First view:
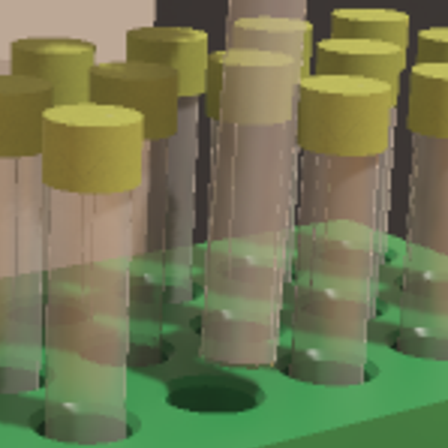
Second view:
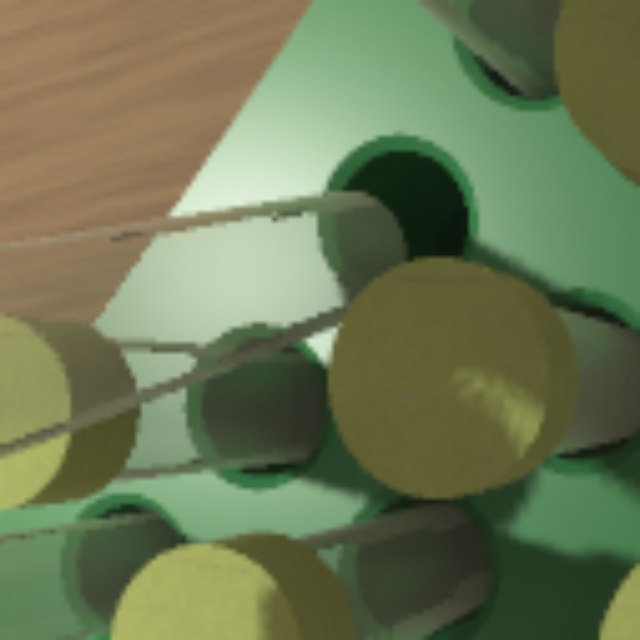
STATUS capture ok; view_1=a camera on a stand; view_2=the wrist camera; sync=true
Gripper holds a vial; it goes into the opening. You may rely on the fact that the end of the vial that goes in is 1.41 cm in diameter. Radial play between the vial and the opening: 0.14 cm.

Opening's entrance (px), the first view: (211, 393)
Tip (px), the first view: (237, 362)
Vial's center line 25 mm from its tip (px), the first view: (248, 229)
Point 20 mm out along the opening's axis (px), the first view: (216, 291)
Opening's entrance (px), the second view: (396, 221)
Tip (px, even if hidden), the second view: (351, 252)
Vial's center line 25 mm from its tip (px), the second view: (264, 276)
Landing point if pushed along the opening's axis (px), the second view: (366, 256)
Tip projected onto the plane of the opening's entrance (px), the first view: (236, 389)
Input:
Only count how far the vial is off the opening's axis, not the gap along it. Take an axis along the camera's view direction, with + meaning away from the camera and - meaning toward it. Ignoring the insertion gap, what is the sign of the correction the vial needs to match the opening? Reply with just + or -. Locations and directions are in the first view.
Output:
-
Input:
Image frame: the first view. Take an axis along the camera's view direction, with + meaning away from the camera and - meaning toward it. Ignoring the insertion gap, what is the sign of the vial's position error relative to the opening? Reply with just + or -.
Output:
+
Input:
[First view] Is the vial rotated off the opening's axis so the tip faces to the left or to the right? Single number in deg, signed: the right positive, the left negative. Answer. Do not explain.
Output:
-2.0
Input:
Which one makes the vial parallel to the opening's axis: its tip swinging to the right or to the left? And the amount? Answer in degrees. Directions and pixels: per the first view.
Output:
Right, 2.0 degrees
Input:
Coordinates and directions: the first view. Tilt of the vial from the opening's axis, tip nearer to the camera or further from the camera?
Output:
Nearer
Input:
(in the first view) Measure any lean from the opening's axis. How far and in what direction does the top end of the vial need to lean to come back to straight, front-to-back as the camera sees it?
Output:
10.2° toward the camera
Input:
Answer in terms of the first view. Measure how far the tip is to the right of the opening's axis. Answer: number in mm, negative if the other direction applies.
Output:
+5
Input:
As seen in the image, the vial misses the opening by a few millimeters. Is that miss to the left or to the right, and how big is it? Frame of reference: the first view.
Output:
To the right, 5 mm
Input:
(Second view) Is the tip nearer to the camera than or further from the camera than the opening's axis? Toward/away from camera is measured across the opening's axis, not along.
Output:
Further
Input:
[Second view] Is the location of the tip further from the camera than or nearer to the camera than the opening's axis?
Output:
Further
